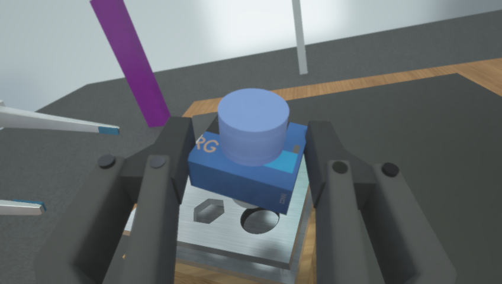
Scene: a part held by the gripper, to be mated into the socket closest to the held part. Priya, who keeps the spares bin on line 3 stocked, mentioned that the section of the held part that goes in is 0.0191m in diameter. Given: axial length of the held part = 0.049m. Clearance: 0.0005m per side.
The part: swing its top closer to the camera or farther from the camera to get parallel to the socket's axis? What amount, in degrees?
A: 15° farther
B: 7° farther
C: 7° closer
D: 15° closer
A
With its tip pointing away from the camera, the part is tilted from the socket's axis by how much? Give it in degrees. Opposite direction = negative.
15
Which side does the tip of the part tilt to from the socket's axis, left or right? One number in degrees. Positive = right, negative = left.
-11
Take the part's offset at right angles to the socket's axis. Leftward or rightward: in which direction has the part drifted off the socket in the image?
Leftward
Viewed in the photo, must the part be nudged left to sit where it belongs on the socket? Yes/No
No
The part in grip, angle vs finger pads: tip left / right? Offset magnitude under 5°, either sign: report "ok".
ok
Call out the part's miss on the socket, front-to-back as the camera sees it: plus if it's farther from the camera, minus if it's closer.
-5.1 mm
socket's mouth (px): (259, 217)
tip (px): (250, 191)
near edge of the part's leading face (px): (253, 208)
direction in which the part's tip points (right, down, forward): [-0.02, 0.72, 0.70]
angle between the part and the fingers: 90°
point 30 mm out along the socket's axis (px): (247, 174)
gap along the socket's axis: 23.6 mm
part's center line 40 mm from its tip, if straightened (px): (229, 117)
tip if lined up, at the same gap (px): (250, 184)
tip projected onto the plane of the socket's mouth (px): (259, 225)
